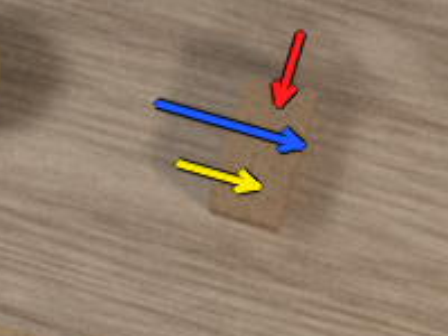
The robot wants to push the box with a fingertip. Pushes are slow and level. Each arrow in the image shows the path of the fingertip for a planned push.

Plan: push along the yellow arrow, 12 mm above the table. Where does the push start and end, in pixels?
From (179, 163) to (256, 186)

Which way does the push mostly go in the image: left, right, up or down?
right

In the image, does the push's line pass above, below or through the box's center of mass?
Below it

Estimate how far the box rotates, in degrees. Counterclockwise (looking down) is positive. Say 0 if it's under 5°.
34
